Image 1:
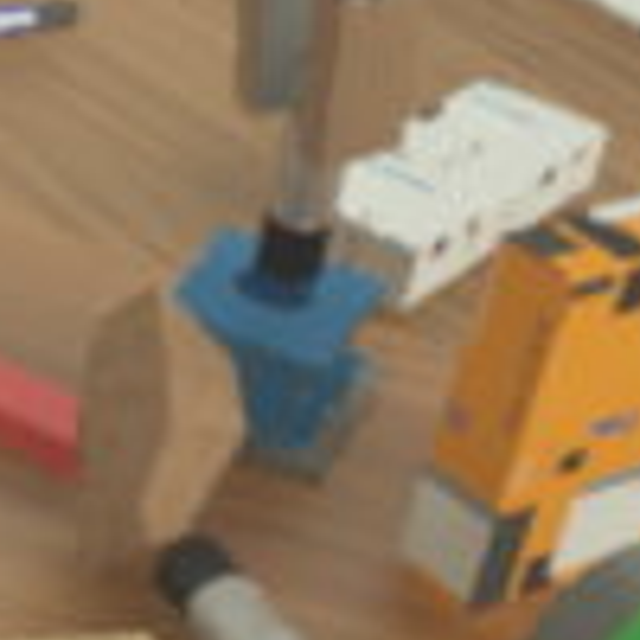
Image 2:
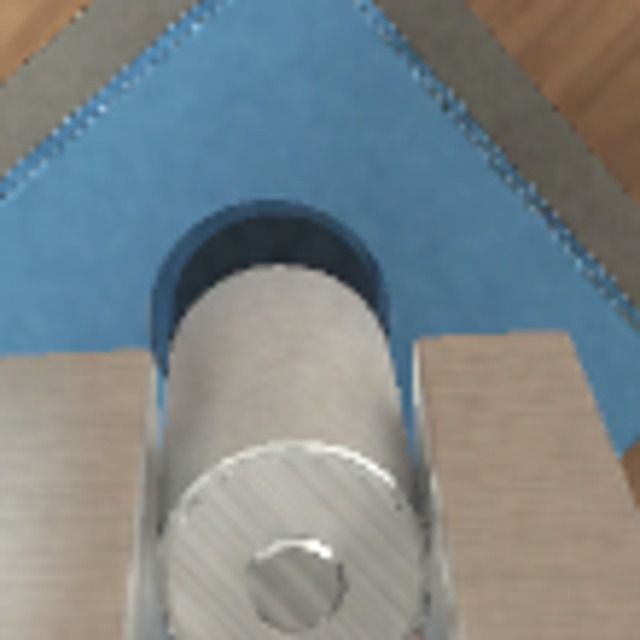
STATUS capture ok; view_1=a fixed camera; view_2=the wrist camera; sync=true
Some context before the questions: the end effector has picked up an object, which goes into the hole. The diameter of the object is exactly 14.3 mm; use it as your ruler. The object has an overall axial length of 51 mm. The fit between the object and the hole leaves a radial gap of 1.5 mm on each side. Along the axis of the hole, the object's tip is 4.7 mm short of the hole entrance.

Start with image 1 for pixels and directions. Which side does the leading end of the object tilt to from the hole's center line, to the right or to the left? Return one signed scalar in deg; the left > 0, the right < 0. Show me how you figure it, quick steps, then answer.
Leading end at [286, 268]
20 mm back along its center line: [306, 186]
If it were straight, that would be at [309, 184]
The difference has a component of 2.5 px to the left
At about 4.97 px/mm, that's 2.5 / 4.97 = 0.5 mm
Its back end leans asin(0.5 / 20) = 1° that way, so its leading end points to the right
Final answer: -1

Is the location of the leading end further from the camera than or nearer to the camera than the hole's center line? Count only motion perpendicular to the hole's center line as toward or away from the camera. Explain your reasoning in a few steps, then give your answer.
Image 1: leading end at [286, 268], hole at [274, 287]
Image 2: leading end at [275, 314], hole at [270, 320]
Let g be the gap along the axis, d the offset away from image 1's camera, and s the offset to the right in image 1
s ≈ 1.4 mm
In image 1 it looks 4.5 mm out along the axis: 0.88 g + 0.47 d = 4.5
In image 2 it looks 0.3 mm across the axis (right is positive): -0.8 d + 0.59 s = 0.3
Solving: g = 4.8 mm, d = 0.7 mm
Final answer: Further

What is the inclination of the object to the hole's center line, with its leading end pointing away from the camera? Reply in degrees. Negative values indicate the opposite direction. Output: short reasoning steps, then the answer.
If it were straight, the object would be seen about 62° from end-on
It's seen about 59° from end-on
Its back end leans 62 - 59 = 3° nearer to the camera, so its leading end points further from the camera
Final answer: 3
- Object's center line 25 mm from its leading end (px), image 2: [283, 426]
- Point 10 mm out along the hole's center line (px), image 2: [269, 353]
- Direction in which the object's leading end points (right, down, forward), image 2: [-0.06, -0.29, 0.96]
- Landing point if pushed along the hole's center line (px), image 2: [275, 299]
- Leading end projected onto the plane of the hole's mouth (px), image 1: [281, 287]
